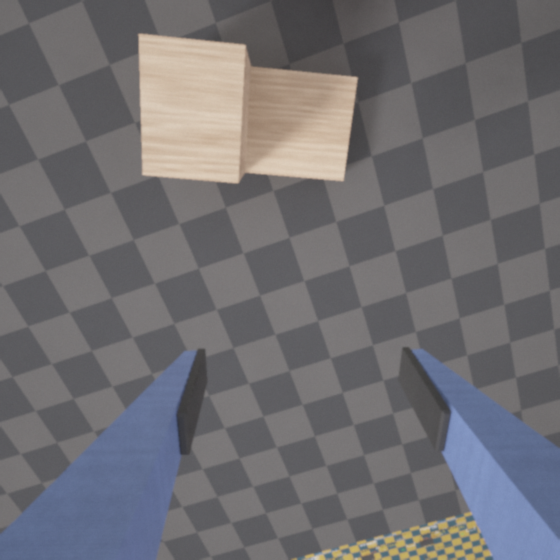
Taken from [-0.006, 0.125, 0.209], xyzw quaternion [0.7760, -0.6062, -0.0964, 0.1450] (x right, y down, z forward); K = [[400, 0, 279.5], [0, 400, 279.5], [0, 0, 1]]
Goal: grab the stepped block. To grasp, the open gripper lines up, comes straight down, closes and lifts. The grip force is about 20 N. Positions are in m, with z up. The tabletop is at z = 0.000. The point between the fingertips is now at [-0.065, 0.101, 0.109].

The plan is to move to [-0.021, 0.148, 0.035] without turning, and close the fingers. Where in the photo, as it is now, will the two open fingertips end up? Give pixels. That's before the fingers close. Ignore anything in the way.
[139, 155] and [274, 155]

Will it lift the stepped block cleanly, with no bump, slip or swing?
Yes

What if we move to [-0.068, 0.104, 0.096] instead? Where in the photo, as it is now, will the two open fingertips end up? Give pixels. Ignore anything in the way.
[199, 350] and [373, 349]

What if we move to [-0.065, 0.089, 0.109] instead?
[247, 373] and [437, 371]

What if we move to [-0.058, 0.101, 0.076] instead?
[223, 298] and [378, 298]

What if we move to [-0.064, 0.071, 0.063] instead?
[296, 315] and [433, 315]

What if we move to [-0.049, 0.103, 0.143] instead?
[188, 387] and [471, 384]

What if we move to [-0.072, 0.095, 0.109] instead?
[222, 390] and [410, 388]
